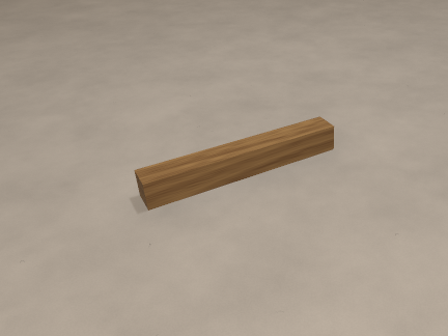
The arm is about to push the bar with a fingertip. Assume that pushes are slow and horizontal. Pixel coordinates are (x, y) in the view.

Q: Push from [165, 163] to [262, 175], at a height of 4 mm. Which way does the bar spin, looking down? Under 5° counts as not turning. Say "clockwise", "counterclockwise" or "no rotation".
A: counterclockwise
